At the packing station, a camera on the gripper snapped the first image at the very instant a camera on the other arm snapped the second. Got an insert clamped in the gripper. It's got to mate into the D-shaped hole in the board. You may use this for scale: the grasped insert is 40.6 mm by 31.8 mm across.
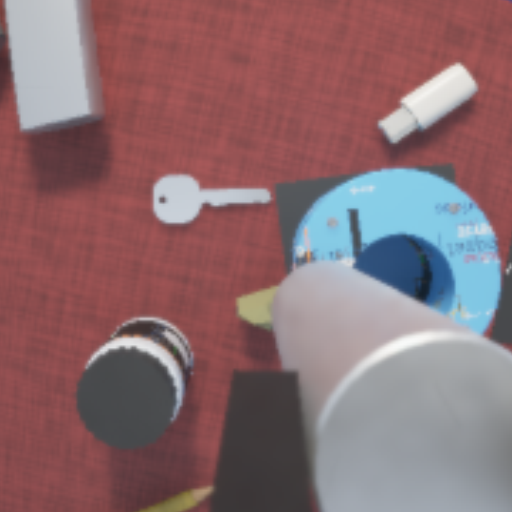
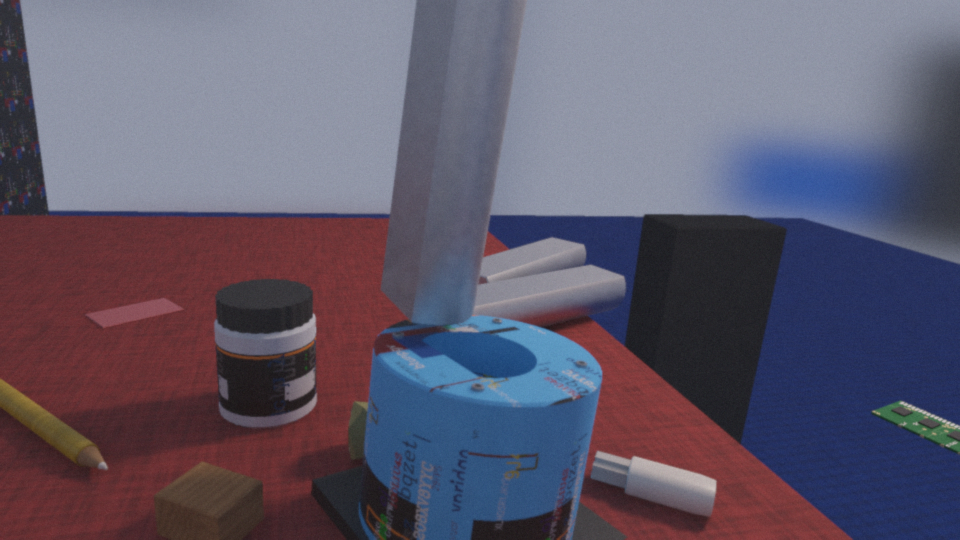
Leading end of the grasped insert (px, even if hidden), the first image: (324, 314)
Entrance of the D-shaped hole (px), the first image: (401, 289)
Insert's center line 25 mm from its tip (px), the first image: (333, 325)
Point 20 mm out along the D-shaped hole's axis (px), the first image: (411, 296)
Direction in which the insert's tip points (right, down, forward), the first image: [-0.07, -0.25, 0.97]
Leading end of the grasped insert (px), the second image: (422, 306)
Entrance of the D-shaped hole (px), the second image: (477, 352)
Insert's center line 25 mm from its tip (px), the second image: (431, 245)
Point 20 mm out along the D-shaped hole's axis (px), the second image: (484, 300)
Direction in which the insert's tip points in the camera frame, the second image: [-0.16, 0.95, 0.28]
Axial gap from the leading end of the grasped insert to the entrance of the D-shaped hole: 0.8 cm
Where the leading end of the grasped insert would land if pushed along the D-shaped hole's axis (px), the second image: (420, 325)
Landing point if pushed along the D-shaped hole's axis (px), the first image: (323, 310)

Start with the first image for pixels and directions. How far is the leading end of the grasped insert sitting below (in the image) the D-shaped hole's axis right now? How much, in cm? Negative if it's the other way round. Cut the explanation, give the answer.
+0.9

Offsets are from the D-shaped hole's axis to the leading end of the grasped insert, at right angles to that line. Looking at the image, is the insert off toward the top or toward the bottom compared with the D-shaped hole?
It's off toward the bottom of the image.

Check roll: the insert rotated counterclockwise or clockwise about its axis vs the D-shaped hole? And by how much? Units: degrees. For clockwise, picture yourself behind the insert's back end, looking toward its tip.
Clockwise, 10 deg

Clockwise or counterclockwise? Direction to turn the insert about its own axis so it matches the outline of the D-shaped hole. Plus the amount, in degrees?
Counterclockwise, 10 deg

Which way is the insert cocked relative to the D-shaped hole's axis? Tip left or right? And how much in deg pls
Left, 3 deg

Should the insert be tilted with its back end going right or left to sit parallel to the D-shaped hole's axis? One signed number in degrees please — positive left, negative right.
+3

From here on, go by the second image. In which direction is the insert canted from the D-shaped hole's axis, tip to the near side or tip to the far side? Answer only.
Far side

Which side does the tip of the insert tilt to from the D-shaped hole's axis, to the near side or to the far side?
Far side
